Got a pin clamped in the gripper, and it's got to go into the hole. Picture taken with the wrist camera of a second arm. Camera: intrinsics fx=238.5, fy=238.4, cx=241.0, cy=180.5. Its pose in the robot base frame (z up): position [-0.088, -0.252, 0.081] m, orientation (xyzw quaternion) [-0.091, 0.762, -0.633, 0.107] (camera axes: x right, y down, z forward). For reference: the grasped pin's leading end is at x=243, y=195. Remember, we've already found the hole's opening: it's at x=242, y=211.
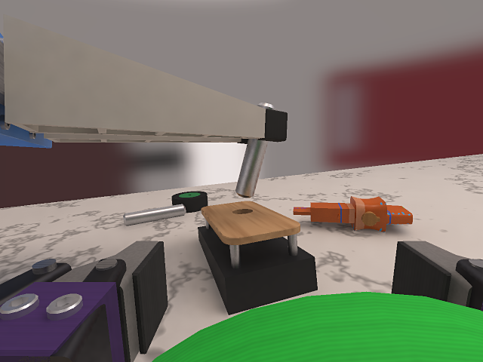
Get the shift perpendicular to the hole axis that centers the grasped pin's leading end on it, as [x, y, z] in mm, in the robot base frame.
[2.4, -2.6, -0.3]

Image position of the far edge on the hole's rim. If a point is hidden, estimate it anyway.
x=242, y=209

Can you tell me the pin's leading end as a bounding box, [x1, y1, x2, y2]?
[237, 193, 250, 198]

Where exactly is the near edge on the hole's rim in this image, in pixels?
x=242, y=213

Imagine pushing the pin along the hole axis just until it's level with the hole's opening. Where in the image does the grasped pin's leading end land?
x=244, y=212

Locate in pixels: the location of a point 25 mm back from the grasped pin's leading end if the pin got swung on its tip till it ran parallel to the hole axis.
x=241, y=158

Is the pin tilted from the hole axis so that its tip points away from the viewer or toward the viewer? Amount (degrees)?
away, 6°

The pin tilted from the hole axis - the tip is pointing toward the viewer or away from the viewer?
away

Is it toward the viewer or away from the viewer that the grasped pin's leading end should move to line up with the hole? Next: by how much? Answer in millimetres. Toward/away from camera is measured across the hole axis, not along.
Unclear from this view: probably between 5 mm toward and 8 mm away. A closer look or another angle would help.

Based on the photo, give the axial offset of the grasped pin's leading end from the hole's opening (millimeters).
11 mm

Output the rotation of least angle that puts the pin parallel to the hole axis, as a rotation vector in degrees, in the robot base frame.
[0, 19, 1]

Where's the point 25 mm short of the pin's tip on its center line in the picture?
x=253, y=159

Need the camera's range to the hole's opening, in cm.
16.7 cm

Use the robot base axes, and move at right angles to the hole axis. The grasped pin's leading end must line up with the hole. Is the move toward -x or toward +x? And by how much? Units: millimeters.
+x, 2 mm

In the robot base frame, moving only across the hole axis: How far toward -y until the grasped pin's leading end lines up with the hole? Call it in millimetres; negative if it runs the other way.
3

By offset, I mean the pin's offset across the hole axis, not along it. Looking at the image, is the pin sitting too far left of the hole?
No

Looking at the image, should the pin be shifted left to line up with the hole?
Yes

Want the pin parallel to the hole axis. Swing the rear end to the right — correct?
no

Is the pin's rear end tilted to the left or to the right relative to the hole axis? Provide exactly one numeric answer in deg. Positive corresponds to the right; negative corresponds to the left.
18

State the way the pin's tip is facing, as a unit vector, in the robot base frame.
[0.29, 0.05, -0.96]
